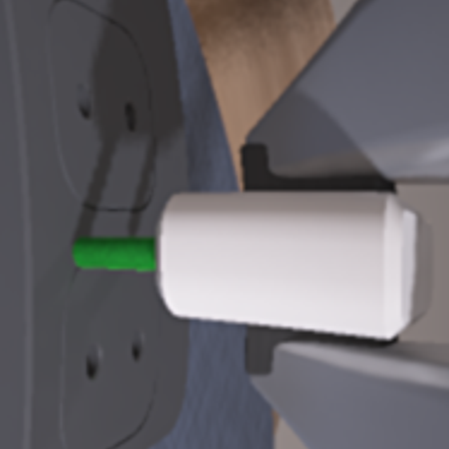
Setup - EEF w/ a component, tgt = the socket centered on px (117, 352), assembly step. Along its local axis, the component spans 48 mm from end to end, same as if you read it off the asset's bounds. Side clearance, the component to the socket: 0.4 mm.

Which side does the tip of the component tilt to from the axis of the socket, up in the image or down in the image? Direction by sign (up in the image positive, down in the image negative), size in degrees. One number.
0.7

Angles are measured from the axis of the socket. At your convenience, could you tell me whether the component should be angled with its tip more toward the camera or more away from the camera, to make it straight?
Toward

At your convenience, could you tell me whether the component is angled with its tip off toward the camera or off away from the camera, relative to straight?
Away

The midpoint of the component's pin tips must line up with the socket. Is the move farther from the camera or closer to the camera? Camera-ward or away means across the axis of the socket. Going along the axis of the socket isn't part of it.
farther

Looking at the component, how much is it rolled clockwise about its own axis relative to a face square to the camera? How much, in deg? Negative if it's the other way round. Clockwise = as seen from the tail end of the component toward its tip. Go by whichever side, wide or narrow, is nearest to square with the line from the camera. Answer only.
-0.4

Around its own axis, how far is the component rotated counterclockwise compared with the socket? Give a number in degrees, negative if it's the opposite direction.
-1.6

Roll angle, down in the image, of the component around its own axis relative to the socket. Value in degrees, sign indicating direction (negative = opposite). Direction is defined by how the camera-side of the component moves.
-1.6

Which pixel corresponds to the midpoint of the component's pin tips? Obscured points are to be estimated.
(112, 251)

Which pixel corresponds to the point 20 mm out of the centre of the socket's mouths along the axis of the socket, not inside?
(230, 365)

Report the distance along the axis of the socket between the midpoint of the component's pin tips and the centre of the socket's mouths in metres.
0.0017 m

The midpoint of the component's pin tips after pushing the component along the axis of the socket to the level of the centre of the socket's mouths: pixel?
(102, 251)

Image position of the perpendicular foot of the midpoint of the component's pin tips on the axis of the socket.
(127, 353)
